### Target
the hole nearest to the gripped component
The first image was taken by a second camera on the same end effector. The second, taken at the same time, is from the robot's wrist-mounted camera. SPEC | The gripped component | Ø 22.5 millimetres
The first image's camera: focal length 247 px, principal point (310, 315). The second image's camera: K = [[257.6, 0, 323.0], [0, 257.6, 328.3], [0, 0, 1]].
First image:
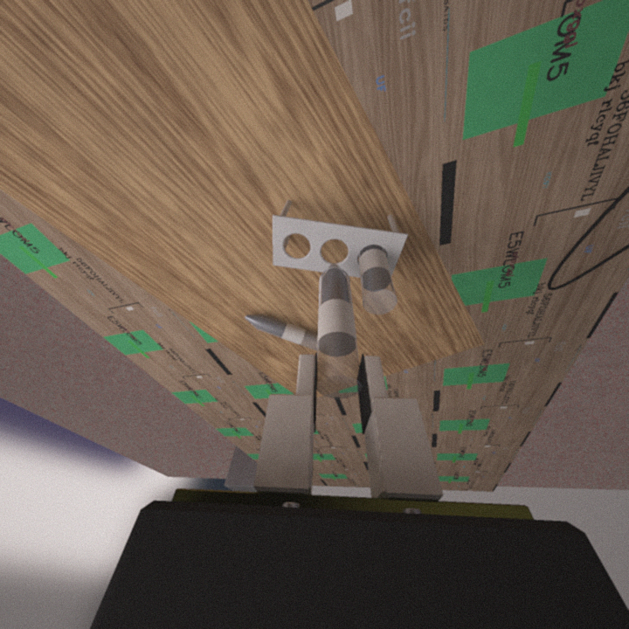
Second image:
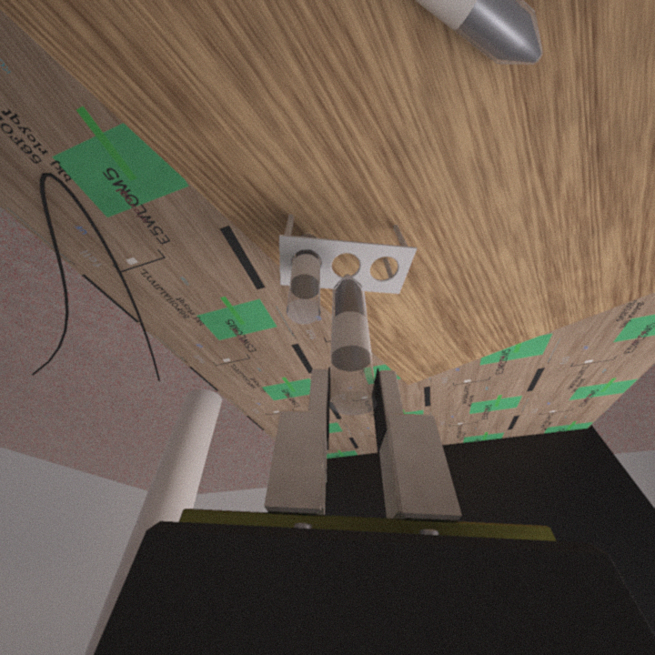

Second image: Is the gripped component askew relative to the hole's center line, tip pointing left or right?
Right
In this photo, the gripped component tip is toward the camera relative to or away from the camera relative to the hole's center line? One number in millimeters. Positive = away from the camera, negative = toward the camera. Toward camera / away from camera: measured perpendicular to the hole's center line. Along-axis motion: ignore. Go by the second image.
-2.1
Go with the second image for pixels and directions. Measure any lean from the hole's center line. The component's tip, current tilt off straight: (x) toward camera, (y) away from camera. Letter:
y
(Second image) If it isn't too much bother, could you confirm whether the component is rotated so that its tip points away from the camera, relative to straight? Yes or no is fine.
Yes
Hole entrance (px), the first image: (334, 252)
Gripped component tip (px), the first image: (333, 265)
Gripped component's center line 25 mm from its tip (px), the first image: (334, 284)
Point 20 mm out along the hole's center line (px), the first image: (333, 264)
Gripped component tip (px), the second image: (347, 276)
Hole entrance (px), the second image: (345, 266)
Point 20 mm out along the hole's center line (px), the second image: (347, 280)
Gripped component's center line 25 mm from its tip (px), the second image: (348, 296)
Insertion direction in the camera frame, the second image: [-0.01, -0.72, 0.70]
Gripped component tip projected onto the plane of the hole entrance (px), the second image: (345, 264)
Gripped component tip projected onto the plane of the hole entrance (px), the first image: (334, 254)
